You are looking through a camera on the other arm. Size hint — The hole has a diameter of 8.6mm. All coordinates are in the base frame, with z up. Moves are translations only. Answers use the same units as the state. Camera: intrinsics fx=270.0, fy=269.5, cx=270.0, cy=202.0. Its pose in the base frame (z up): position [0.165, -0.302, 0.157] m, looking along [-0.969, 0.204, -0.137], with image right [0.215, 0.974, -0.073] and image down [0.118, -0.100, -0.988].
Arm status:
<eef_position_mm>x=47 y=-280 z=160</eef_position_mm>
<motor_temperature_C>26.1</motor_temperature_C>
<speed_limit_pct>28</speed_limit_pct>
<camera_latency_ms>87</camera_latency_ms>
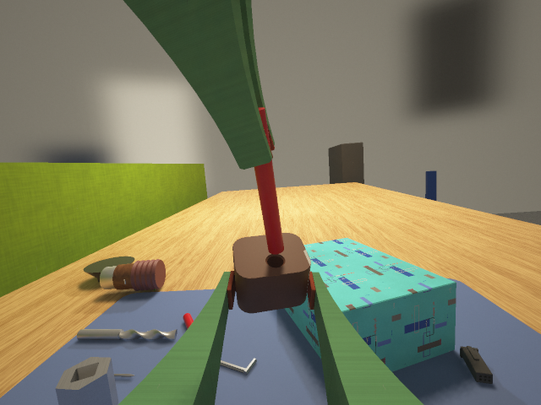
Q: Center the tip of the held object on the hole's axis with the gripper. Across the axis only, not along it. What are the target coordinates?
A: x=50 y=-281 z=159
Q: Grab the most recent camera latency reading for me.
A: 87 ms
